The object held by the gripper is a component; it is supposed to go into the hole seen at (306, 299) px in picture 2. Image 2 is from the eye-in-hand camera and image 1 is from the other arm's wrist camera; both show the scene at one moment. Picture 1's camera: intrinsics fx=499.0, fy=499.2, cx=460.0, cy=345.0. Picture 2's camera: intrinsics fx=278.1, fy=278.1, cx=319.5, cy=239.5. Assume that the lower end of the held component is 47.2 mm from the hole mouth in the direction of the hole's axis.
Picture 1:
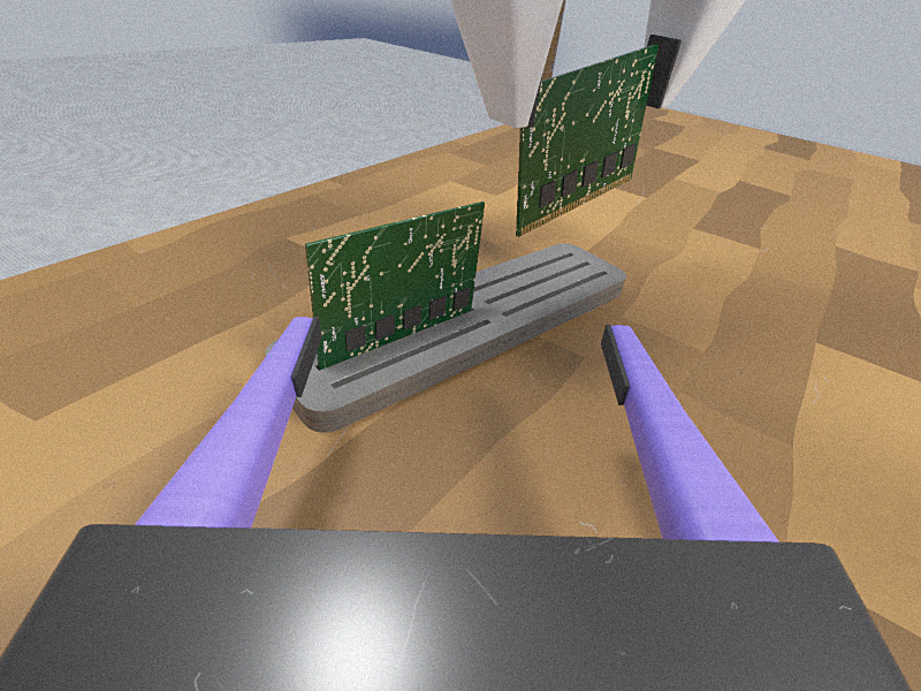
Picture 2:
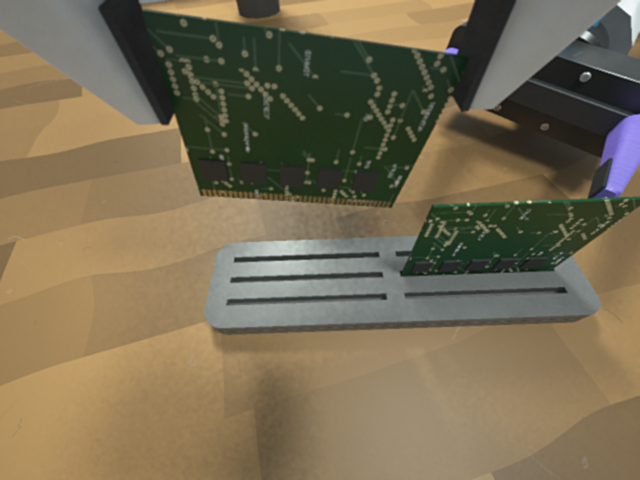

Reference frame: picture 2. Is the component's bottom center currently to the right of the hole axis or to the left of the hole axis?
right

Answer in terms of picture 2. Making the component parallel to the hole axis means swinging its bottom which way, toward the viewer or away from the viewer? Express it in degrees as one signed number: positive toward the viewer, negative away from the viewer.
2.0

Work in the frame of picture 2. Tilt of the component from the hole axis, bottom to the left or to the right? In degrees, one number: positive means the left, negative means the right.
9.1

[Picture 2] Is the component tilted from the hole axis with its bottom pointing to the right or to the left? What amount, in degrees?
9.1° left

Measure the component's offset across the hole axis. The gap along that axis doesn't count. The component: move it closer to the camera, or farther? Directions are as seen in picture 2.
Closer

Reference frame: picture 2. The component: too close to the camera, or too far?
Too far

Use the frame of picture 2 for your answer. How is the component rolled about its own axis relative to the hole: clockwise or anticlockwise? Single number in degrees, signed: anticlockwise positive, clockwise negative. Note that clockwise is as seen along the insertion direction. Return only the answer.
0.5
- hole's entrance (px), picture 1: (525, 270)
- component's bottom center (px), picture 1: (577, 205)
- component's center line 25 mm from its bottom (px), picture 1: (584, 153)
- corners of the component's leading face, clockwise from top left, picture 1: (518, 234), (626, 180), (629, 180), (521, 236)
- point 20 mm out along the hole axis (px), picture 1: (531, 238)
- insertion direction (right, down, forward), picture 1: [-0.09, 0.78, 0.61]
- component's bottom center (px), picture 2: (300, 201)
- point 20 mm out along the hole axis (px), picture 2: (303, 281)
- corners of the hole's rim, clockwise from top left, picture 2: (227, 299), (385, 293), (386, 299), (226, 305)
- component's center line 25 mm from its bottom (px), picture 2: (305, 152)
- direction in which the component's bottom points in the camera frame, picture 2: [-0.13, 0.56, 0.82]
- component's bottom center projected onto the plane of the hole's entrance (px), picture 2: (307, 258)
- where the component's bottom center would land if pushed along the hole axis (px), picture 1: (556, 290)

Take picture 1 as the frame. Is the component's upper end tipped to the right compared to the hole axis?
no
